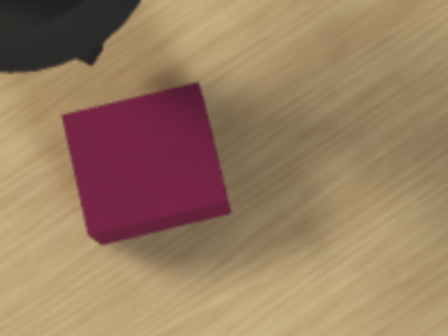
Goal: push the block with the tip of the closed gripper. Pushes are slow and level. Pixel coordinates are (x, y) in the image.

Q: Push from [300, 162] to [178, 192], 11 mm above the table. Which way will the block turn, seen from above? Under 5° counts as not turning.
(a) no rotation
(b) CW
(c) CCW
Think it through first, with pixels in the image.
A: In the image, it goes mostly left.
The center of mass is at [149, 165].
The push's line passes below the center of mass.
Pushing left, below the center of mass, turns it clockwise.
Answer: b
